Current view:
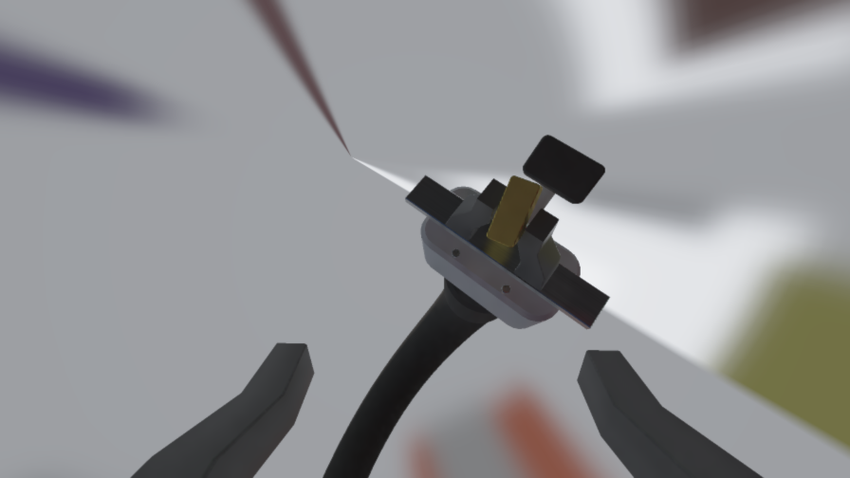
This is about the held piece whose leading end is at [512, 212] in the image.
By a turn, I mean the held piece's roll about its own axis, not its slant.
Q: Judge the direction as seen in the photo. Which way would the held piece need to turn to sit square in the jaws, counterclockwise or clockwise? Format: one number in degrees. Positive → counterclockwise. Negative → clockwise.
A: -11
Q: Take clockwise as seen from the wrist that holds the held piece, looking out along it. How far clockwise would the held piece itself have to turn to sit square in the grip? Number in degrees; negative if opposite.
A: -11
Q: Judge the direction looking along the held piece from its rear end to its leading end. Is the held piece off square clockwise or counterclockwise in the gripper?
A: clockwise
